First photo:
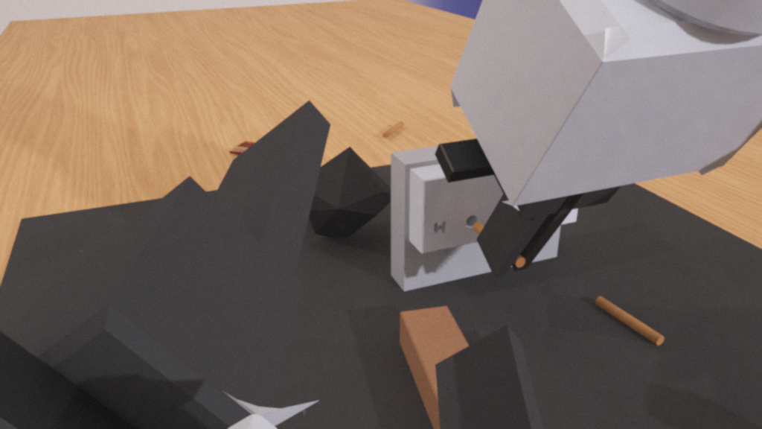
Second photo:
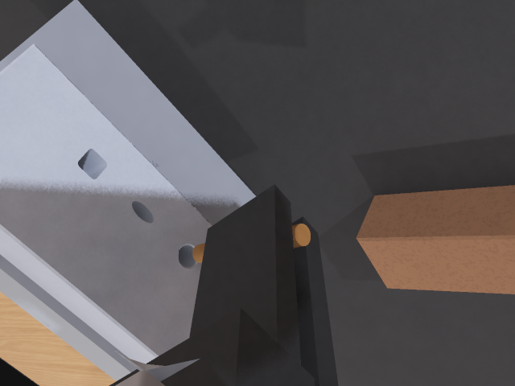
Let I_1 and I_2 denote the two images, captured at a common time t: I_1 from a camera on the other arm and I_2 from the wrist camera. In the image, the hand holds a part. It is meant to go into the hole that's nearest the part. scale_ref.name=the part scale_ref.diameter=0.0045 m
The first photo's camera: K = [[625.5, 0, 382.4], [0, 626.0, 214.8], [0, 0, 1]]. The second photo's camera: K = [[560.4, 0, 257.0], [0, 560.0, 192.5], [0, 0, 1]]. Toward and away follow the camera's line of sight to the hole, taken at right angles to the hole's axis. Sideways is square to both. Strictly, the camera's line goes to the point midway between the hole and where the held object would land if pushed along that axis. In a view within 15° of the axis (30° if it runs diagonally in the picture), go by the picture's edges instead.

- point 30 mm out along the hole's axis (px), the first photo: (507, 251)
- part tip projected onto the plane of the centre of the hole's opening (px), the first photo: (472, 221)
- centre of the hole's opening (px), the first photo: (472, 221)
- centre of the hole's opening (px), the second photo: (188, 256)
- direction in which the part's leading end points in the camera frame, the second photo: [-0.66, 0.19, 0.73]
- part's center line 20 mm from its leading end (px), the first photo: (501, 246)
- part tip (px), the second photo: (200, 253)
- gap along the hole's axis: 0.49 cm
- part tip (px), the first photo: (477, 226)
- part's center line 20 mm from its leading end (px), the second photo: (254, 243)

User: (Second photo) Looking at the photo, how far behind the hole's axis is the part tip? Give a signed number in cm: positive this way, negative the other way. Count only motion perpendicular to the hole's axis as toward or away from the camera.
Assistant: 0.01
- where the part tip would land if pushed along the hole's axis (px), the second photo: (188, 255)
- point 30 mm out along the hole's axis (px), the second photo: (270, 241)
